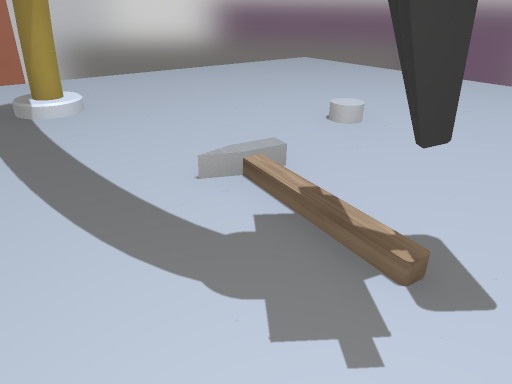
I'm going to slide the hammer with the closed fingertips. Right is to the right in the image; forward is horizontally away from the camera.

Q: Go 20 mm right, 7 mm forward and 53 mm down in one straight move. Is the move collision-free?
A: Yes.
